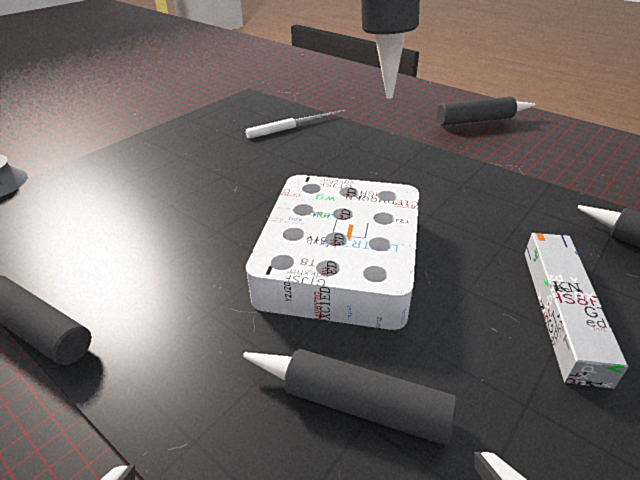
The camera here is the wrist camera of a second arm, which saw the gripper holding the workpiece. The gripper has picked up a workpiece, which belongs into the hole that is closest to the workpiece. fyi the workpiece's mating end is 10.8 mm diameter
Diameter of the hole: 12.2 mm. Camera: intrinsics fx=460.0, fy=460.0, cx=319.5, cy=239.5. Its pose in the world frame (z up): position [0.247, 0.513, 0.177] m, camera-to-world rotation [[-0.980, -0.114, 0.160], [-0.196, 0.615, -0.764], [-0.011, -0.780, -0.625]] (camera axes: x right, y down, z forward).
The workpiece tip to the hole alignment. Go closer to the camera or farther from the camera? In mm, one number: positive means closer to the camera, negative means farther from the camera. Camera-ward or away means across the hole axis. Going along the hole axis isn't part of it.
0.3
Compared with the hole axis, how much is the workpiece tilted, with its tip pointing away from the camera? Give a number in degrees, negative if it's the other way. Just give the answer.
-5
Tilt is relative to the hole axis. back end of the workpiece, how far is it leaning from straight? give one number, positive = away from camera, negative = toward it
+5°
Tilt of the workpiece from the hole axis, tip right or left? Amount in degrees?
5° right
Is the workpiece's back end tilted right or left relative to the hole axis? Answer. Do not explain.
left
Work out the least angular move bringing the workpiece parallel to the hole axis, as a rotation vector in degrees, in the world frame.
[-5, -5, 0]
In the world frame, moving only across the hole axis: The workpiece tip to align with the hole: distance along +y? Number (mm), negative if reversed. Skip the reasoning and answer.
0.3
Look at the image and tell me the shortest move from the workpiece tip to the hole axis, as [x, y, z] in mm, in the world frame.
[-0.4, 0.3, 0.0]
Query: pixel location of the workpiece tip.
(389, 97)
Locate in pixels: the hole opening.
(375, 273)
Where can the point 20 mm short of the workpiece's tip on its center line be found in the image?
(390, 38)
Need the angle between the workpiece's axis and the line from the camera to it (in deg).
73
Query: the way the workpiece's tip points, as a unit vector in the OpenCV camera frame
[0.08, 0.83, 0.55]
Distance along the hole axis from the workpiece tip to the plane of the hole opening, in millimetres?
87.5 mm
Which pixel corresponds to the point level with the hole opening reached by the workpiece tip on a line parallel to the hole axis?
(374, 273)
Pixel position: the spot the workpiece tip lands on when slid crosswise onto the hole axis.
(390, 97)
